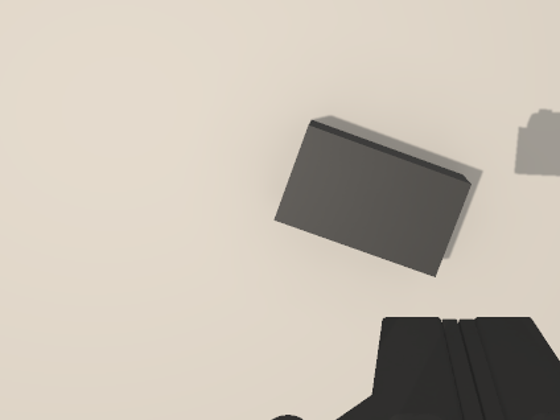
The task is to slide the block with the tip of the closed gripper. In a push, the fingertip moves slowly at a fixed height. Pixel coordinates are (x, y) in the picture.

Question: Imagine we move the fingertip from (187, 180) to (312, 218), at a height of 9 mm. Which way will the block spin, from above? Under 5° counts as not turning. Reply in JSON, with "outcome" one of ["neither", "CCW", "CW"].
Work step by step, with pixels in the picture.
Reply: In the picture, it goes mostly right.
The center of mass is at (371, 196).
The push's line passes below the center of mass.
Pushing right, below the center of mass, turns it counterclockwise.
Answer: {"outcome": "CCW"}
